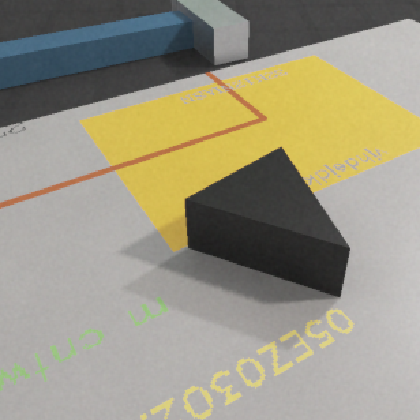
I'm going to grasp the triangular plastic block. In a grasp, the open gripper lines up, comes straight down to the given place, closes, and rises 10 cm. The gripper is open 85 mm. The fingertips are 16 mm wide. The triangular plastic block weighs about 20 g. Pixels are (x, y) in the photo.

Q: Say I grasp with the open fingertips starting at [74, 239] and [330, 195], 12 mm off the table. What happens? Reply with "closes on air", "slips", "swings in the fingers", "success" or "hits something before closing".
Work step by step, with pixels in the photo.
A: Way in: clear.
The fingers overlap it by 10 mm from their tips.
Width at the pads: 38 mm
Once gripped, the pads press on it head-on.
Weight: about 20 g
Center of mass: [268, 219], 8 mm horizontally from the middle of where it's gripped
The pads can hold that.
Answer: success
